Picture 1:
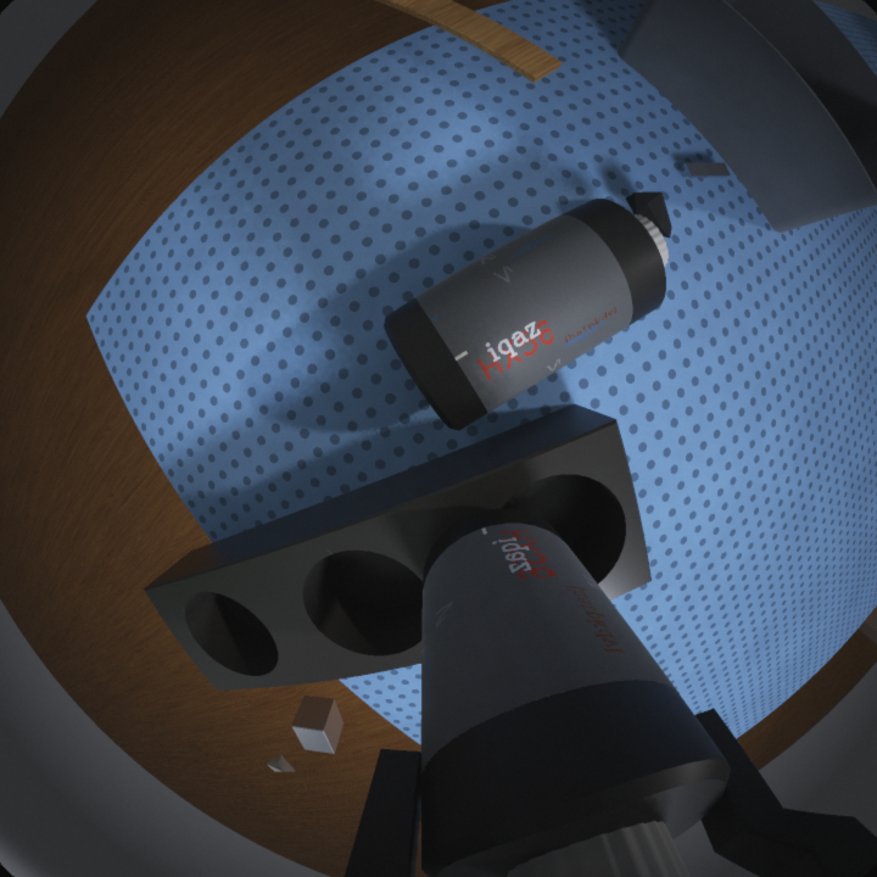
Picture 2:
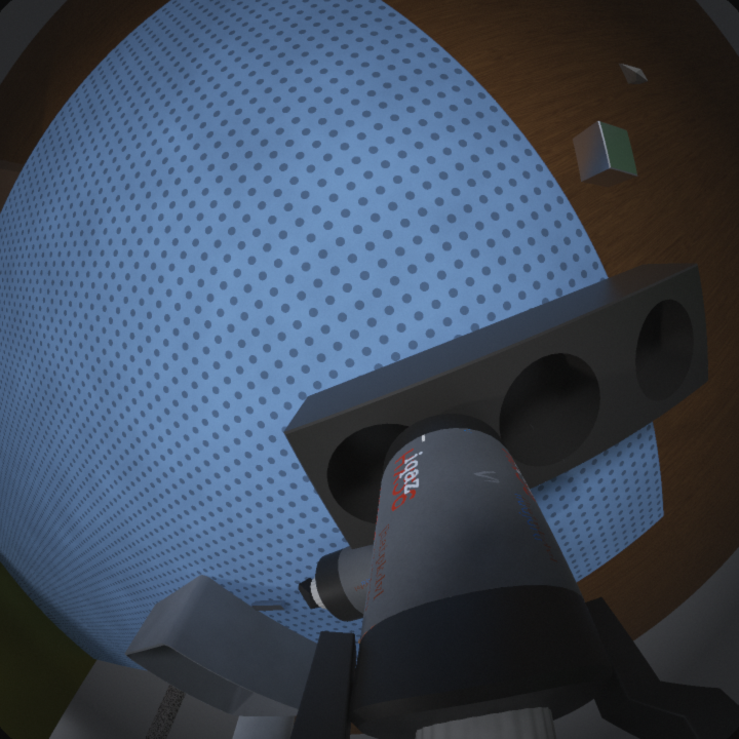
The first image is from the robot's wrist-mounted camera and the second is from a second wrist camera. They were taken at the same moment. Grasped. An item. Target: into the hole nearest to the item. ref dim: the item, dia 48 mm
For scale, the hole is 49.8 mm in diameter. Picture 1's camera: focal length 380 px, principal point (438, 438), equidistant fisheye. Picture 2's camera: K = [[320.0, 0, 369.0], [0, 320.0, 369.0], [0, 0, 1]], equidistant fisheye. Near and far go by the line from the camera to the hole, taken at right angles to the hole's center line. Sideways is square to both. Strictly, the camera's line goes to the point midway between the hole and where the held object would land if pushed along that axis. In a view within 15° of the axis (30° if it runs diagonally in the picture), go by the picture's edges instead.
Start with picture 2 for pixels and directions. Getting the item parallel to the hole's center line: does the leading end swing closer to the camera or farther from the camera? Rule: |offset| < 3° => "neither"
neither

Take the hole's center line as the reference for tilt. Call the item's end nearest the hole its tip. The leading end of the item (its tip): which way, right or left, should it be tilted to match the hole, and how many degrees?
Left, 4°

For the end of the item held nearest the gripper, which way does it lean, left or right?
left

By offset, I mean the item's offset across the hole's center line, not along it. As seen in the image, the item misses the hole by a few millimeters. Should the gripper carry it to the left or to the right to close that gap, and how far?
To the left, 23.0 mm

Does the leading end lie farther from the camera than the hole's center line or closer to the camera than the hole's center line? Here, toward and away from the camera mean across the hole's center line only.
closer

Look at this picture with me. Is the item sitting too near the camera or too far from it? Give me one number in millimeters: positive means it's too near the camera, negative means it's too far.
+3.3 mm
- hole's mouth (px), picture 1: (559, 544)
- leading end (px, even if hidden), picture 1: (496, 573)
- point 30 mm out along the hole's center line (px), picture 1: (586, 593)
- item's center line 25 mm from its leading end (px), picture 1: (511, 618)
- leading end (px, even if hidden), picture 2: (445, 468)
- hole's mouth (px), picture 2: (388, 479)
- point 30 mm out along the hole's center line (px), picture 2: (389, 528)
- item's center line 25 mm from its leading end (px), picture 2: (453, 509)
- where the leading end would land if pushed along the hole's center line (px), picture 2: (443, 462)
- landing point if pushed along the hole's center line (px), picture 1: (494, 566)

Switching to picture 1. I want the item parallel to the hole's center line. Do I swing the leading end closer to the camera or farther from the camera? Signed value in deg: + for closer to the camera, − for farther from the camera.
0

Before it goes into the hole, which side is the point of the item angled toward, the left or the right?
It's angled toward the left.

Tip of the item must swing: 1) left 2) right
2
